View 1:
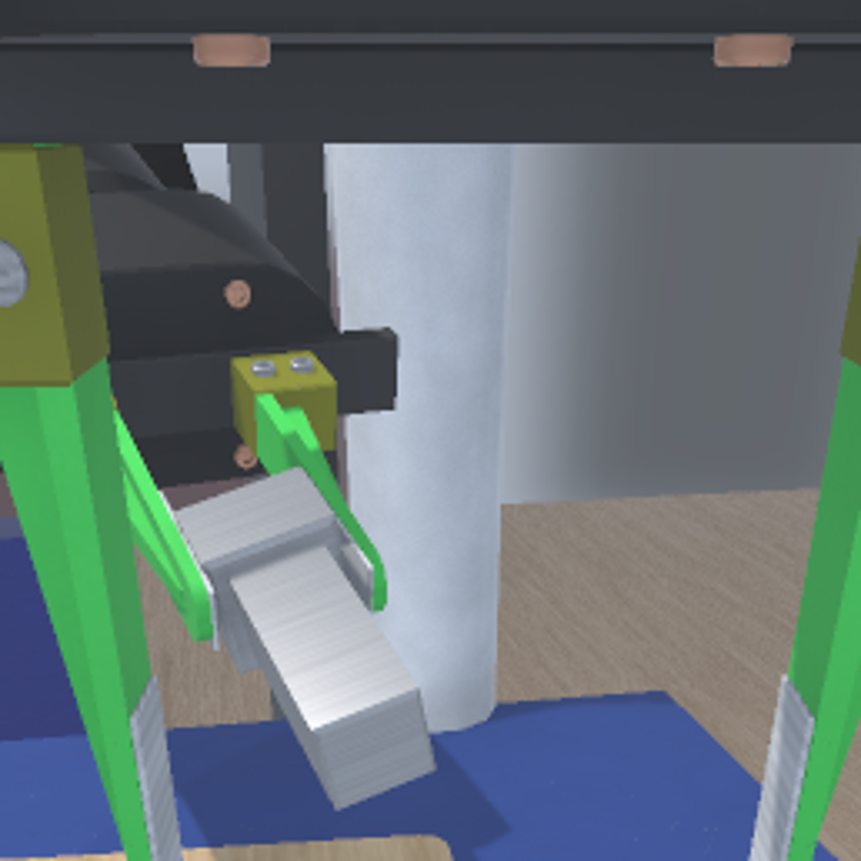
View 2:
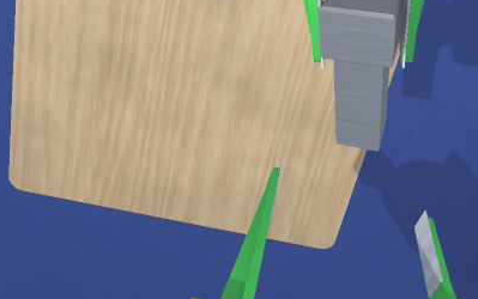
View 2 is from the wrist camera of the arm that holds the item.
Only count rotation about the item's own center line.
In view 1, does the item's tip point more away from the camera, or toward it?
Toward

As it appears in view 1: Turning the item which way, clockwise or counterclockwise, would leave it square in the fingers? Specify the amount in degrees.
Clockwise, 13.4°

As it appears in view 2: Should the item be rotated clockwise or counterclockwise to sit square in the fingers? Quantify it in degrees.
Counterclockwise, 13.4°
